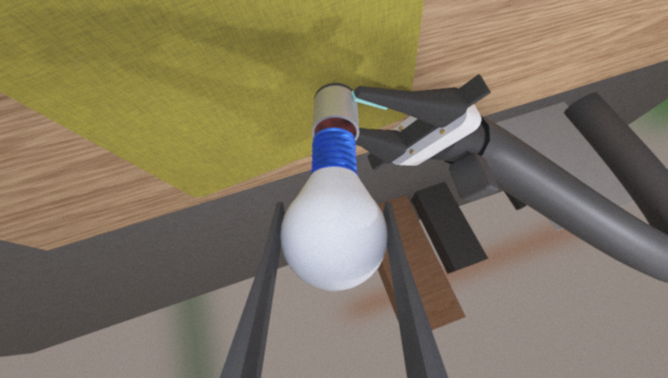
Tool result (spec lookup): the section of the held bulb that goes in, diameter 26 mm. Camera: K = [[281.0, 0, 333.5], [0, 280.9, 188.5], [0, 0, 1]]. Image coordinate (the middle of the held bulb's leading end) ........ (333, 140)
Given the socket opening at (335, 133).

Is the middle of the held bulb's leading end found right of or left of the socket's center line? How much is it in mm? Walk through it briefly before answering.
Leading end at (333, 140), socket at (335, 133)
Gap along the axis ≈ 10.1 mm
Pushed straight in, it lands at (333, 127)
Its miss has a component of 1.6 px left
Scale that way ≈ 1.62 px/mm
Offset = 1.6 / 1.62 = 1.0 mm
Answer: left, 1.0 mm
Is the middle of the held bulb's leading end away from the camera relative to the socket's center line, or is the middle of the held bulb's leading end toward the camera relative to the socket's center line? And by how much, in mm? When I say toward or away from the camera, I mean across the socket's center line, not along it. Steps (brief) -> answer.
Leading end at (333, 140), socket at (335, 133)
Gap along the axis ≈ 10.1 mm
Pushed straight in, it lands at (333, 127)
Its miss has a component of 5.6 px toward the camera
Scale that way ≈ 1.17 px/mm
Offset = 5.6 / 1.17 = 4.8 mm
Answer: toward, 4.8 mm
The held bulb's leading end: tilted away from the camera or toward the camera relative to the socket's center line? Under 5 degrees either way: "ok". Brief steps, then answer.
If it were straight, the held bulb would be seen about 47° from end-on
It's seen about 54° from end-on
Its rear end leans 54 - 47 = 7° away from the camera, so its leading end points toward the camera
Answer: toward
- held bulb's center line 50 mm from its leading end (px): (333, 220)
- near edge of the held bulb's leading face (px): (333, 127)
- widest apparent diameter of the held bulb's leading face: 40 px
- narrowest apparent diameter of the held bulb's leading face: 24 px
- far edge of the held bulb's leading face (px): (333, 151)
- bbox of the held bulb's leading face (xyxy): [313, 127, 353, 151]
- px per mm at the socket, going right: 1.6
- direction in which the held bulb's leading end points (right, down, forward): [0.00, -0.90, 0.44]
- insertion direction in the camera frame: [0.00, -0.84, 0.55]
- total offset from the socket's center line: 4.9 mm
